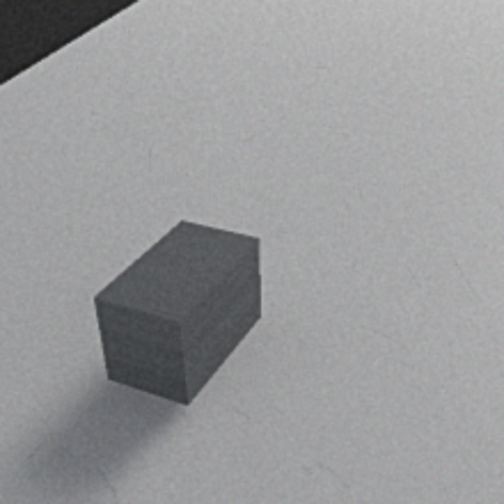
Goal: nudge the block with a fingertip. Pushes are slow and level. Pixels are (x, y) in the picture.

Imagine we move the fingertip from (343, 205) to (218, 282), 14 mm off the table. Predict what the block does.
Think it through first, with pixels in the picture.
In the picture, it goes mostly left.
The center of mass is at (184, 307).
The push's line passes through the center of mass.
Pushing left, through the center of mass, slides it with almost no turn.
Answer: It slides along with almost no turn.
